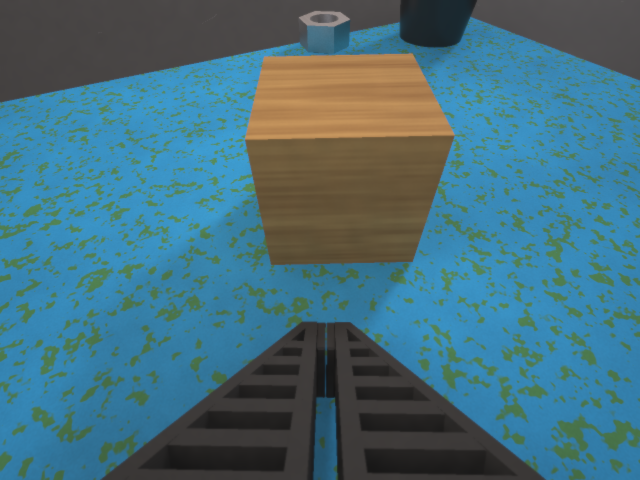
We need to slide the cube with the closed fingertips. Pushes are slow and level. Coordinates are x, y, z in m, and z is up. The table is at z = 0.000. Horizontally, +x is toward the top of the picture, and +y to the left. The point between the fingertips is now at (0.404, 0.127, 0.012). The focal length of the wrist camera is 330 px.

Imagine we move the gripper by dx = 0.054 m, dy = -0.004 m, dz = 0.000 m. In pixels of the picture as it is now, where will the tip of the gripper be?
(335, 219)

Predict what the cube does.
It slides along with almost no turn.

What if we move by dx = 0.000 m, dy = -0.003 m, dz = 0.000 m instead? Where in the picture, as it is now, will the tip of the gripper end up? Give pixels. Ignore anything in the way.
(337, 344)

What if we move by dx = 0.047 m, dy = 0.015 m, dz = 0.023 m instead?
(282, 187)
